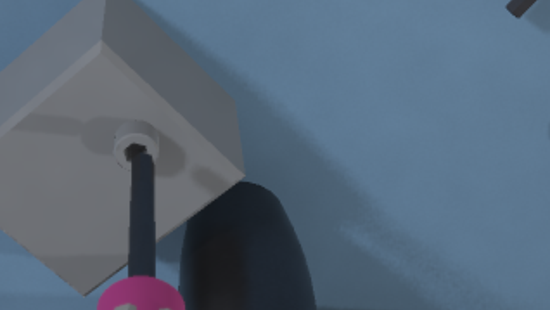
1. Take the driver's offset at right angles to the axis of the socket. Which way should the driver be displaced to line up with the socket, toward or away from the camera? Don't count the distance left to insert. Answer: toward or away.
away

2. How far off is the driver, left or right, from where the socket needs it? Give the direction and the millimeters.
1.4 mm right
